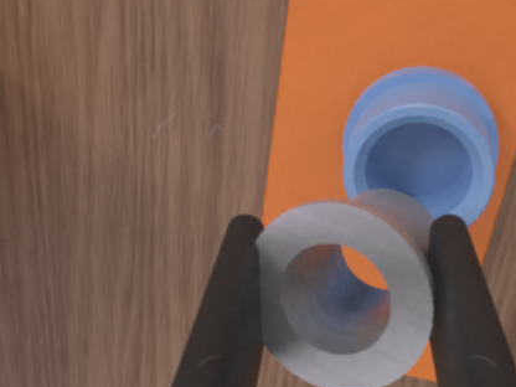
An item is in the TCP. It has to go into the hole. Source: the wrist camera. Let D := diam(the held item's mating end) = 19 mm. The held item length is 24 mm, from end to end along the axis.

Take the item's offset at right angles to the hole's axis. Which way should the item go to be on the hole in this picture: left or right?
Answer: right
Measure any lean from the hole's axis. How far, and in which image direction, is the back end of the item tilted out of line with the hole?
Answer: 13° to the left
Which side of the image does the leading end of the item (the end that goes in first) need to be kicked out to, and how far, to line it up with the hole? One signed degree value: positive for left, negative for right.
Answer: 13°
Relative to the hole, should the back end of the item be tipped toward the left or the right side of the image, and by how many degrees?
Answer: Toward the right side, 13 degrees
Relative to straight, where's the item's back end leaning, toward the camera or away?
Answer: It's leaning toward the camera.
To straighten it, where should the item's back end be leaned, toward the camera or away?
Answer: It should be leaned away from the camera.
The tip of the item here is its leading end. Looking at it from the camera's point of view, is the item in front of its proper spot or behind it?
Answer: behind
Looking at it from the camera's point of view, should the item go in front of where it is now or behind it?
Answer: front
